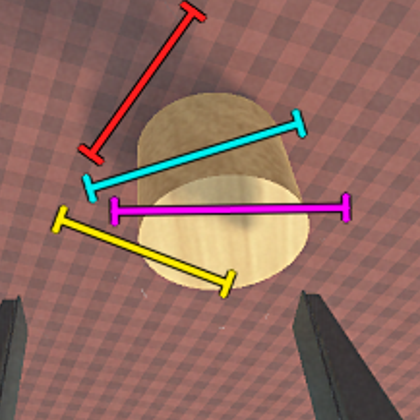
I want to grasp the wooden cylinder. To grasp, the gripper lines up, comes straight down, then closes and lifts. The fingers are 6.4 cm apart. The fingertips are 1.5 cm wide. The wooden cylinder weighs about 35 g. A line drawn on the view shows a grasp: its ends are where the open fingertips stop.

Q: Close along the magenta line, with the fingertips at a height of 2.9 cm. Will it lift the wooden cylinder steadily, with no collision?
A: Yes
